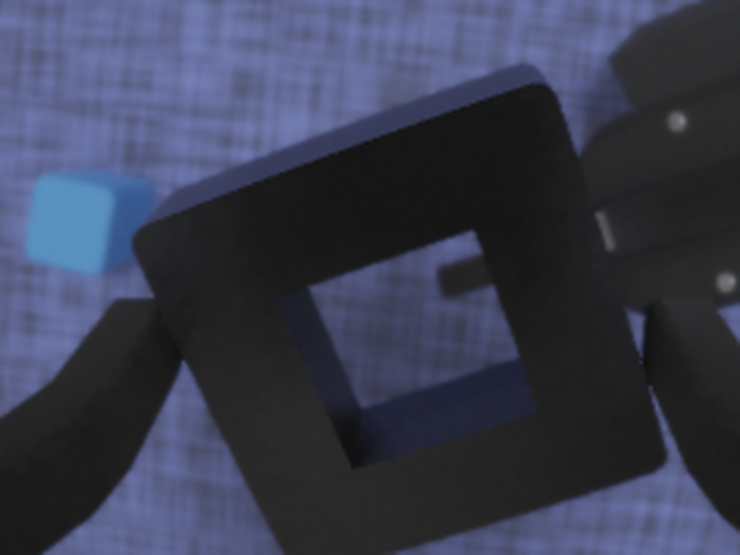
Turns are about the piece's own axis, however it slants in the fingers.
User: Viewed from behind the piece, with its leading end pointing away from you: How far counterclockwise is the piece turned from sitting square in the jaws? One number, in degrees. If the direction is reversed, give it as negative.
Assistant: 20
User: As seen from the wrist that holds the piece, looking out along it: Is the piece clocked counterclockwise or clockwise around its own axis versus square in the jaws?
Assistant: Counterclockwise
